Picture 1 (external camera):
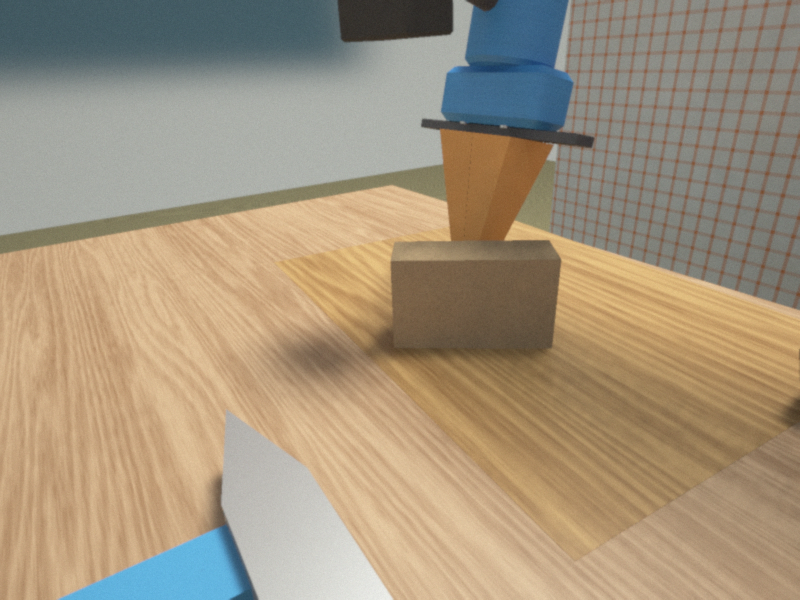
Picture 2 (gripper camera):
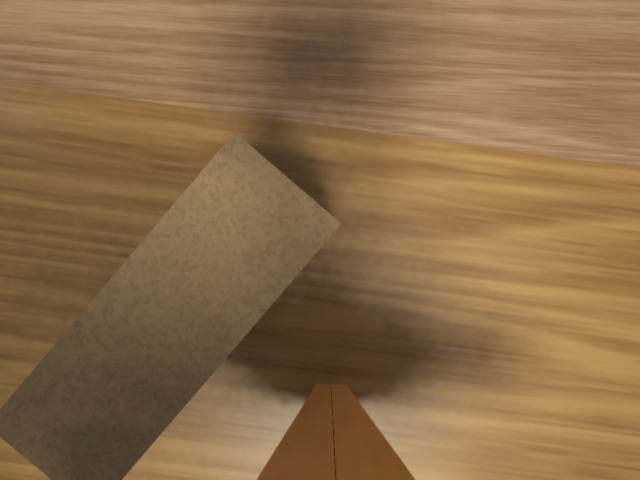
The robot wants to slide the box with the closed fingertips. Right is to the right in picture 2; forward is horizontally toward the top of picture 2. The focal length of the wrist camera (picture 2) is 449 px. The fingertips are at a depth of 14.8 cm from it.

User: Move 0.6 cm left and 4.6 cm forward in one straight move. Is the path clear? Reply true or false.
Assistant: false

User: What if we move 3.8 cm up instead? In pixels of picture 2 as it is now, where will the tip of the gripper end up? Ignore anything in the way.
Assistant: (334, 460)

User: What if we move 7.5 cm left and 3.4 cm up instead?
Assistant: (39, 450)

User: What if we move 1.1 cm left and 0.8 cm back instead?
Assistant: (296, 425)

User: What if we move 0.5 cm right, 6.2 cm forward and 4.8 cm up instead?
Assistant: (360, 204)
